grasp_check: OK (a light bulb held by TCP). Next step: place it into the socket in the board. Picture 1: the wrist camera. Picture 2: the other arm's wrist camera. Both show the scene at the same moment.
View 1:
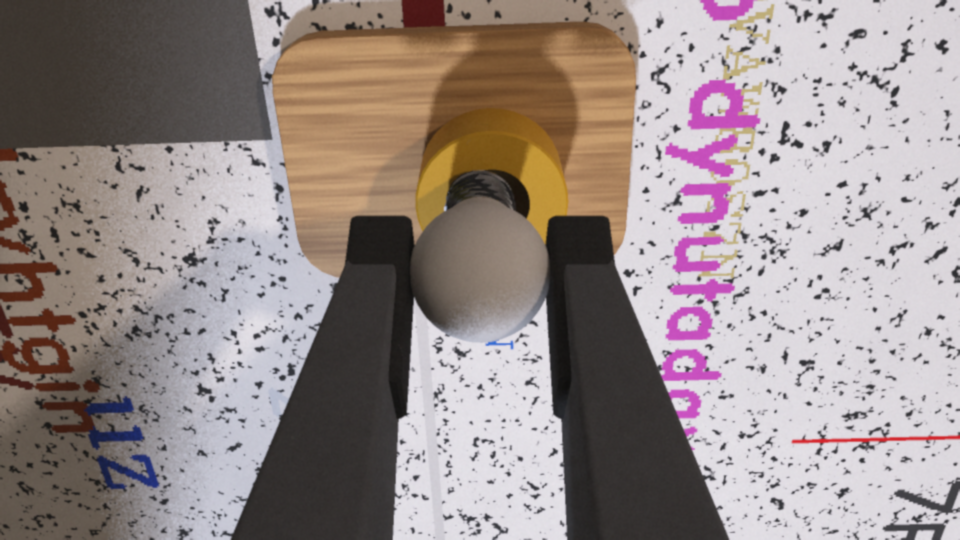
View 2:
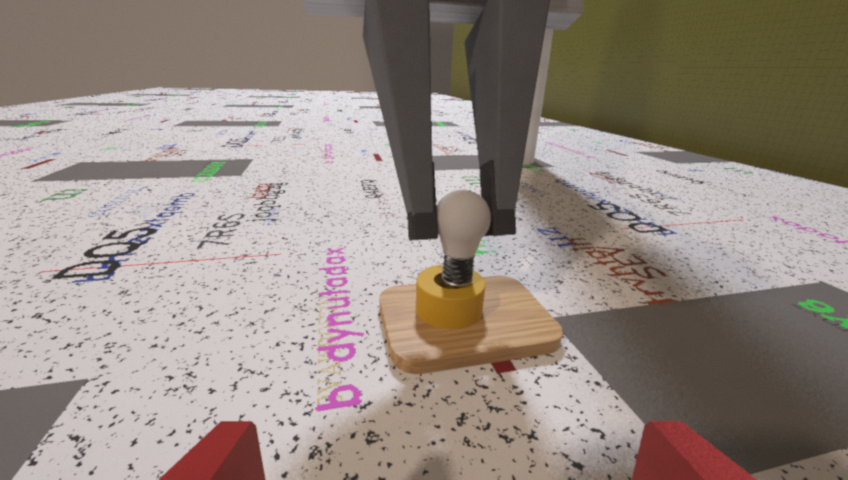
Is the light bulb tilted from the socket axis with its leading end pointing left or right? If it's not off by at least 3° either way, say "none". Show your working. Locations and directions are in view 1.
Leading end at (480, 201)
30 mm back along its center line: (480, 290)
If it were straight, that would be at (480, 290)
The difference has a component of 0.0 px left
At about 7.35 px/mm, that's 0.0 / 7.35 = 0.0 mm
Its back end leans asin(0.0 / 30) = 0° that way
So: none

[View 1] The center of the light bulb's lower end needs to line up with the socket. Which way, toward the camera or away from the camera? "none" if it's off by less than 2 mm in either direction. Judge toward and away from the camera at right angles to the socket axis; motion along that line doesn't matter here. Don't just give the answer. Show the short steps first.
View 1: leading end at (480, 201), socket at (491, 205)
View 2: leading end at (457, 279), socket at (450, 279)
Let g be the gap along the axis, d the offset away from view 1's camera, and s the offset to the right in view 1
s ≈ -2.0 mm
In view 1 it looks -0.8 mm out along the axis: 0.41 g + 0.91 d + 0.02 s = -0.8
In view 2 it looks 0.5 mm out along the axis: 0.86 g + 0.48 d - 0.16 s = 0.5
Solving: g = 0.9 mm, d = -1.2 mm
So: none

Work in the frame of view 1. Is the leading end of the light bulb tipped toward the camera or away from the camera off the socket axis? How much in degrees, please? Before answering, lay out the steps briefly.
If it were straight, the light bulb would be seen about 24° from end-on
It's seen about 24° from end-on
Its back end leans 24 - 24 = 0°
So: 0°
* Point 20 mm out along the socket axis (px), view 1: (493, 260)
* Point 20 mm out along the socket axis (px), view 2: (454, 231)
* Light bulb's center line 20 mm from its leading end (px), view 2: (460, 230)
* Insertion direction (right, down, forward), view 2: [-0.03, 0.91, 0.41]
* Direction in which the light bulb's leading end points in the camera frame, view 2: [-0.03, 0.91, 0.41]
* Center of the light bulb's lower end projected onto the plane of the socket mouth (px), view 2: (456, 281)
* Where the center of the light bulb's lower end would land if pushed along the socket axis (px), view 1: (480, 198)
